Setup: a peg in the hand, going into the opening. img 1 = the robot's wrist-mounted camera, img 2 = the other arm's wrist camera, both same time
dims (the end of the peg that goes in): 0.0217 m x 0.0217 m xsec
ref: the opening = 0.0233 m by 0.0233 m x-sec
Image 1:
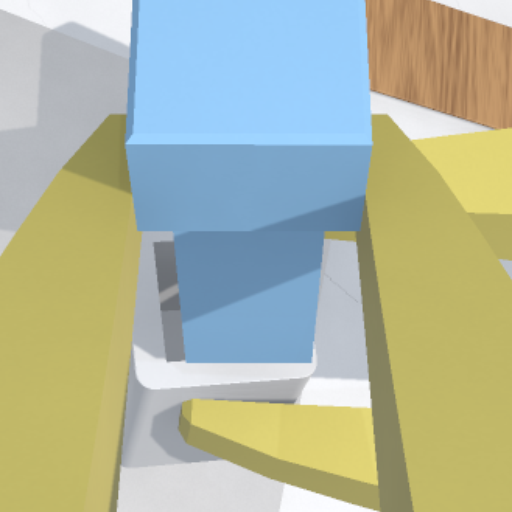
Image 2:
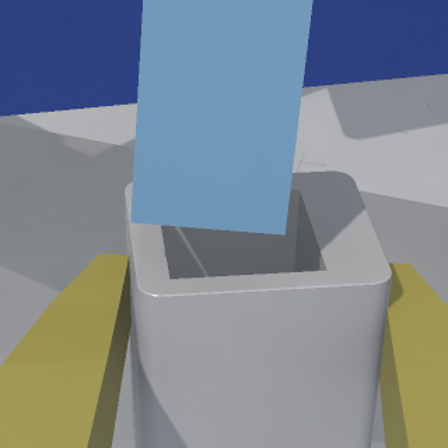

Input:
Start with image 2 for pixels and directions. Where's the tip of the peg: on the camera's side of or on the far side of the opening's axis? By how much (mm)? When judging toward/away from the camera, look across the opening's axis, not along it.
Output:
camera's side, 3.5 mm
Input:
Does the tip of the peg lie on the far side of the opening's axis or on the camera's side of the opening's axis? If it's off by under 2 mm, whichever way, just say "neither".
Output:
camera's side
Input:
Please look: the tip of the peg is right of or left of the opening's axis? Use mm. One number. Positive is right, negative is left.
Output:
-4.6
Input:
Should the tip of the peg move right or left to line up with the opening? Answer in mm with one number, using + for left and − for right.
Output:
-4.6
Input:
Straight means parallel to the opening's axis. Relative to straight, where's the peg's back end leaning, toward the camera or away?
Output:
It's leaning away from the camera.
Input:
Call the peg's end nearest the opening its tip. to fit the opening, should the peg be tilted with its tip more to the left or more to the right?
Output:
right
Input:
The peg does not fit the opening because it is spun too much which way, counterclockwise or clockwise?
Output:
clockwise
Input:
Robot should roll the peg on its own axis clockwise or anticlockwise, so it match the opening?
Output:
anticlockwise
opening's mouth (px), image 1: (223, 296)
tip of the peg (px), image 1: (248, 305)
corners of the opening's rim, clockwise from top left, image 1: (153, 242), (276, 235), (294, 352), (166, 362)
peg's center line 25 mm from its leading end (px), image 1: (248, 239)
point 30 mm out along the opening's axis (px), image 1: (249, 229)
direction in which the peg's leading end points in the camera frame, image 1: [-0.01, 0.50, 0.87]
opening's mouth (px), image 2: (238, 232)
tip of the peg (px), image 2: (208, 199)
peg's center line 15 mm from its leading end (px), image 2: (217, 101)
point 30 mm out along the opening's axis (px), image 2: (244, 50)
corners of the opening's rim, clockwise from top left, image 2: (155, 196), (299, 189), (327, 270), (169, 279)
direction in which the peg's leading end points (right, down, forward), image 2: [-0.10, 0.88, 0.47]
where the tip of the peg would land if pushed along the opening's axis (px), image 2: (208, 243)
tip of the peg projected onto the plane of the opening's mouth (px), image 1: (242, 321)
